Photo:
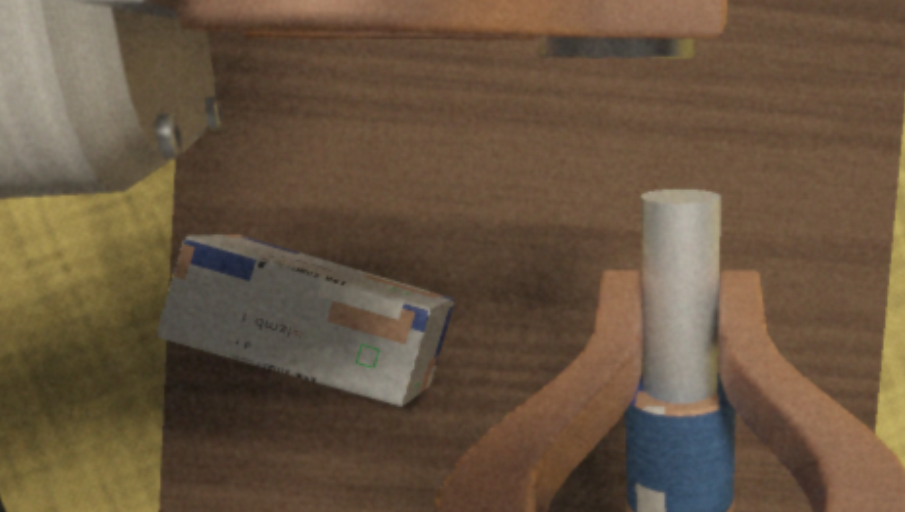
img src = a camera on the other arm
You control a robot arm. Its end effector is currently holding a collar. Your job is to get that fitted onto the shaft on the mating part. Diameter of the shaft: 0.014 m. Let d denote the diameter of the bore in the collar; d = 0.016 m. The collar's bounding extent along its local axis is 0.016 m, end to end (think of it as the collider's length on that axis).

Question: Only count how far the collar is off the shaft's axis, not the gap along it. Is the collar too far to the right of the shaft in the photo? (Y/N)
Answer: N

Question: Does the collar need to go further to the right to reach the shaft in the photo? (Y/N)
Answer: Y

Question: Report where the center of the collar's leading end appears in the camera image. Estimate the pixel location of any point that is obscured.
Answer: [616, 57]

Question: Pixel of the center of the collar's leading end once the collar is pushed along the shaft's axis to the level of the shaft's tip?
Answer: [619, 203]

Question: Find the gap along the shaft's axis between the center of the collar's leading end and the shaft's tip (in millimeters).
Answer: 23.5

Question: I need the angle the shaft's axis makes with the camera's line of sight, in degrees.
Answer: 79

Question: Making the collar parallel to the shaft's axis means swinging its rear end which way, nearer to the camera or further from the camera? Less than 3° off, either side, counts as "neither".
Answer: neither

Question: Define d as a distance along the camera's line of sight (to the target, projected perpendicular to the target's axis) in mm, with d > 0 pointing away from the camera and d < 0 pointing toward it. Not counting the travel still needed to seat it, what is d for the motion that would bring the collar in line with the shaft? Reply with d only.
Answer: 6.1

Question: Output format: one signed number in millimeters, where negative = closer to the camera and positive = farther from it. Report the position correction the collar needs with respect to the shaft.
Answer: 6.1

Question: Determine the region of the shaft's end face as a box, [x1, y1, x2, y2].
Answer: [641, 189, 720, 203]

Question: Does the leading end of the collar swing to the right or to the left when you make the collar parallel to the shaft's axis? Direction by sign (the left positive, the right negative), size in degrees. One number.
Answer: 0

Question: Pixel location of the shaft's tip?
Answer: [680, 196]

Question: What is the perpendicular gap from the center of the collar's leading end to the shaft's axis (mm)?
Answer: 12.1
